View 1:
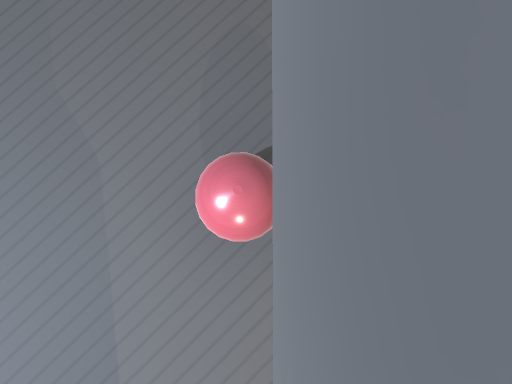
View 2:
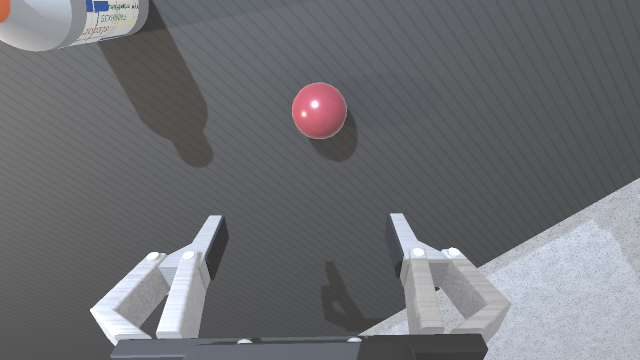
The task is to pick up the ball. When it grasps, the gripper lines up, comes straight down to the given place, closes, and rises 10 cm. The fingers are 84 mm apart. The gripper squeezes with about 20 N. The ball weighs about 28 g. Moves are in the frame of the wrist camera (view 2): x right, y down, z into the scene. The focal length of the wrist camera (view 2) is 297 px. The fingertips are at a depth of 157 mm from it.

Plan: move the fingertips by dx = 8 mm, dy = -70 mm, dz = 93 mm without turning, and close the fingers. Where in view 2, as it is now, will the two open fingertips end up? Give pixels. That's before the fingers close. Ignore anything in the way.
(271, 125) and (371, 124)

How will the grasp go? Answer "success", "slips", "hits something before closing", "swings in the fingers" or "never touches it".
success

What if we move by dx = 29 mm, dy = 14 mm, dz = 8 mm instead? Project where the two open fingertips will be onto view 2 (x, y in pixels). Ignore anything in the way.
(282, 249) and (434, 247)

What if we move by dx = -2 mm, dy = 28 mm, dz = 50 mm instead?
(246, 256) and (366, 254)

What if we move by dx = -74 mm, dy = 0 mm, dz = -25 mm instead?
(43, 235) and (233, 233)

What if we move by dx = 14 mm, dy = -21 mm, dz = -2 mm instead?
(251, 187) and (412, 185)
